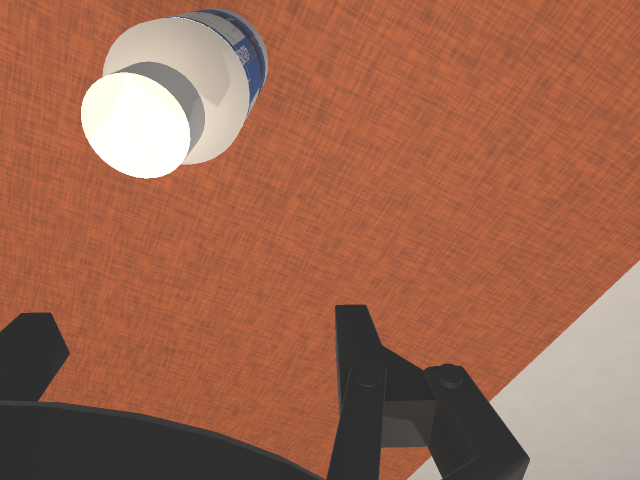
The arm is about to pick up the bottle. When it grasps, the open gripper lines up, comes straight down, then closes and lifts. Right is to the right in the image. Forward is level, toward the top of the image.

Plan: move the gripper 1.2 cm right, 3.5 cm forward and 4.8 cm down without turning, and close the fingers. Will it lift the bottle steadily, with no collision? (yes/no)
no
